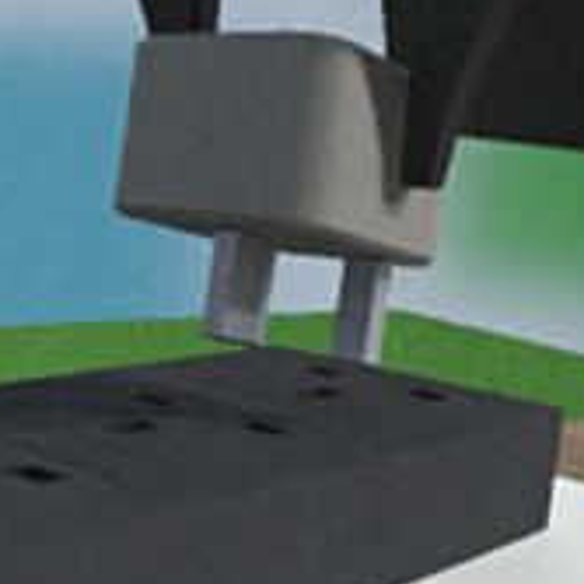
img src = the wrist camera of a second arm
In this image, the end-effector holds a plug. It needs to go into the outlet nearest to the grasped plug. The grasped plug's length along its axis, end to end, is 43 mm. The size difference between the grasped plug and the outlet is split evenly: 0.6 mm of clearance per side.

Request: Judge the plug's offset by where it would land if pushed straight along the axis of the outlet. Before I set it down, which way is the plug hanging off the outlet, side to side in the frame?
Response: Right

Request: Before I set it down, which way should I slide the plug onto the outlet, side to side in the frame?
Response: Left

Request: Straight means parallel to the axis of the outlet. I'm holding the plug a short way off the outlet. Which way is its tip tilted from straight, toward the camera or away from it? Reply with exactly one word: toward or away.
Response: toward

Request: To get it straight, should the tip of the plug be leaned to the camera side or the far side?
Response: Lean it 9.9° to the far side.

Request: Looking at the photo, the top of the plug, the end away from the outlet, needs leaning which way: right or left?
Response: left

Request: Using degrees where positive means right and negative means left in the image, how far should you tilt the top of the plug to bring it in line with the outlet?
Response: -5.4°

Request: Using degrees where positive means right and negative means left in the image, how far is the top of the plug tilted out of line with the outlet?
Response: 5.4°
